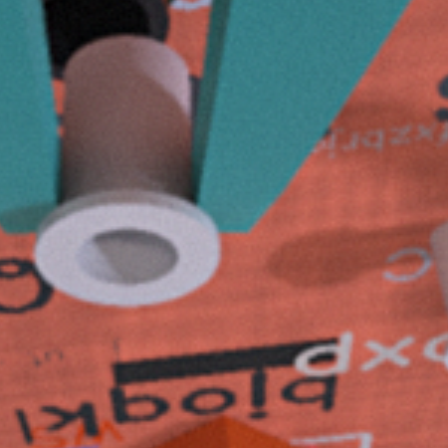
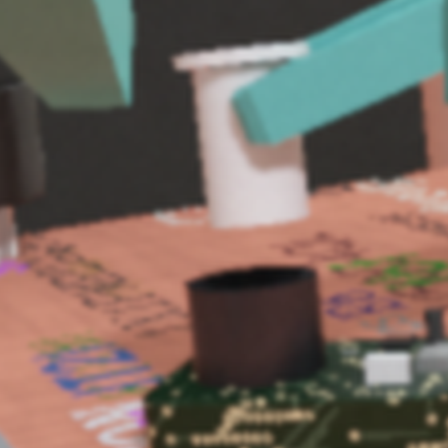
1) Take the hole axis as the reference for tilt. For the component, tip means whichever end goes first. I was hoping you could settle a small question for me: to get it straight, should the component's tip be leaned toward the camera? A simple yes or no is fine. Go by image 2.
No
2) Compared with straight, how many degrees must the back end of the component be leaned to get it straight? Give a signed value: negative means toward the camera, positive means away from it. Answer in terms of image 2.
-4.9°
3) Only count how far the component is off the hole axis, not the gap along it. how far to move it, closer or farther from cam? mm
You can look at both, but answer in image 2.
farther, 3.8 mm
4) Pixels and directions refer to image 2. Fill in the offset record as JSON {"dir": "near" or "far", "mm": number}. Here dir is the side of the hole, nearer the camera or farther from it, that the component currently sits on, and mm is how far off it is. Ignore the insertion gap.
{"dir": "near", "mm": 3.8}
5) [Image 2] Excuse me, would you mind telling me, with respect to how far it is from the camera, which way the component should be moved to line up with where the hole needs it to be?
Farther from the camera
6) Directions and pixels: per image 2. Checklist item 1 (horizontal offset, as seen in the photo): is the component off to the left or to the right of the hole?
Right
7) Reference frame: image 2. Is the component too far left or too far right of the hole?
right
